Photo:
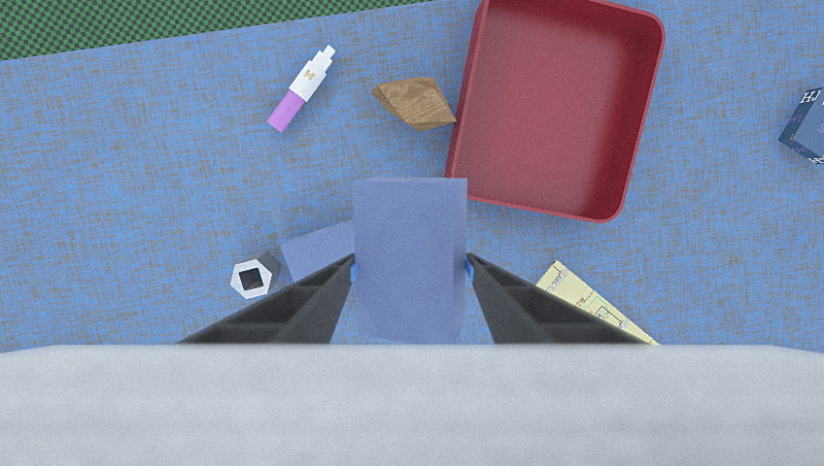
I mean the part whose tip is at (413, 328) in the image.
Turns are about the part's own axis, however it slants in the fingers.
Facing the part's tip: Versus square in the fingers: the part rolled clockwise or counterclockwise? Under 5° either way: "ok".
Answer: counterclockwise
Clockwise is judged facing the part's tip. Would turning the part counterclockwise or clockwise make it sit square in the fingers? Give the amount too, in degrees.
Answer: clockwise, 18°
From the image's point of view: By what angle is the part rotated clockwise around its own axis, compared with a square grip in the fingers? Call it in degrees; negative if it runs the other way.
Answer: 18
